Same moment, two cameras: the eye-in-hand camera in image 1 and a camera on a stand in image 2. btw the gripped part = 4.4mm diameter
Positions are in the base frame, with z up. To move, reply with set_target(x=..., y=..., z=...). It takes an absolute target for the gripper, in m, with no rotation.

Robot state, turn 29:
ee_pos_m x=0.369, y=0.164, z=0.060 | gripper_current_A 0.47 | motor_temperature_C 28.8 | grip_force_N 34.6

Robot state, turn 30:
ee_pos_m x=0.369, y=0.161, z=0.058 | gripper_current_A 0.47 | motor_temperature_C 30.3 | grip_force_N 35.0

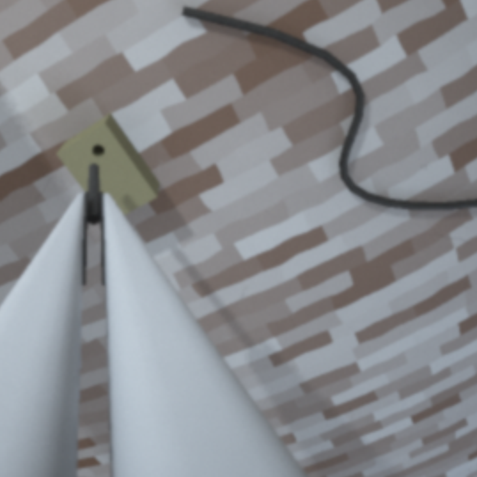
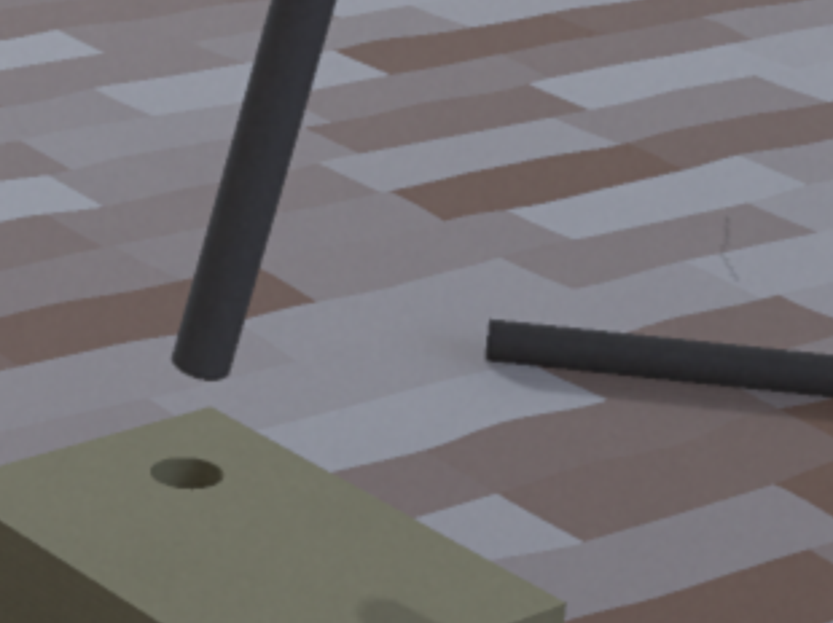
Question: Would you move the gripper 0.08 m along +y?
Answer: set_target(x=0.369, y=0.241, z=0.058)
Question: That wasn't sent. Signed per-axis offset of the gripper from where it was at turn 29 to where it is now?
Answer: x=0.000, y=-0.003, z=-0.002
